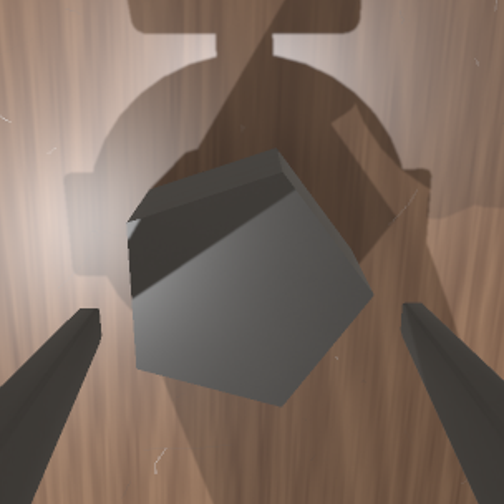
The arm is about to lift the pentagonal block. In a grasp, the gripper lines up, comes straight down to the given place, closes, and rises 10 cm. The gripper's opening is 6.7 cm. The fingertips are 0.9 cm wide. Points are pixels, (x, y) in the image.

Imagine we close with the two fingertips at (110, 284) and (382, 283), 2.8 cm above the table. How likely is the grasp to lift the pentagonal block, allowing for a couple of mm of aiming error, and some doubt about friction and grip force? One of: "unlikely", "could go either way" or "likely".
could go either way
